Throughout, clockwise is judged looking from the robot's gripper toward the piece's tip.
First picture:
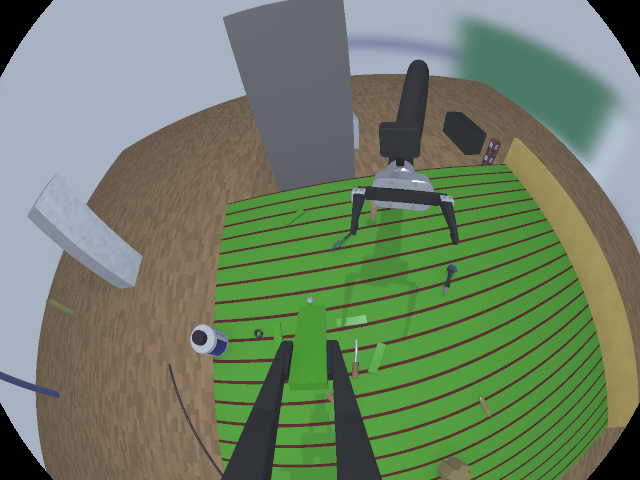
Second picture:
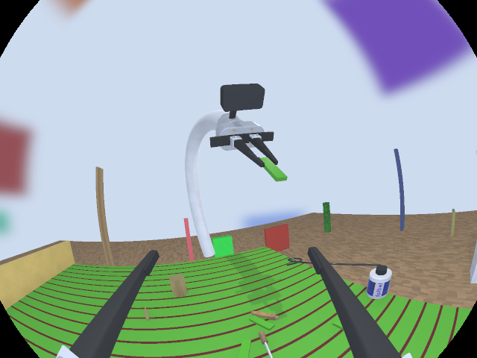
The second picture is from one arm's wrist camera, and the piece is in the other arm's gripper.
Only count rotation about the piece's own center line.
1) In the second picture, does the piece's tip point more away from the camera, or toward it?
Toward

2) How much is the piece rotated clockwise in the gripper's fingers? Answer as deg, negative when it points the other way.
-5
